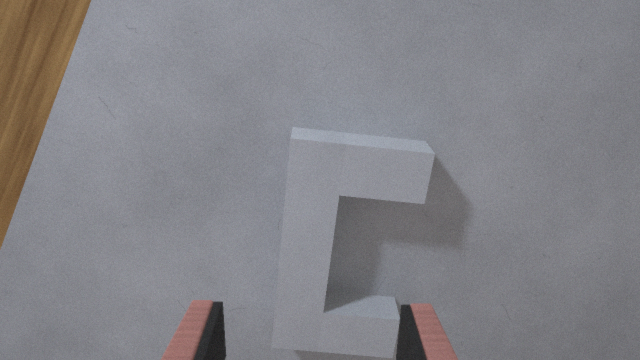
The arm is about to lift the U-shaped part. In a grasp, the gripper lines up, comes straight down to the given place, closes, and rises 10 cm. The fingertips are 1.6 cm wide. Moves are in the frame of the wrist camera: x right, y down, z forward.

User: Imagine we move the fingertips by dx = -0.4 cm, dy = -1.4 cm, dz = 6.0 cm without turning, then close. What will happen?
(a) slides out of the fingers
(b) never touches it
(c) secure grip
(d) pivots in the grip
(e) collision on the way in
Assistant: c
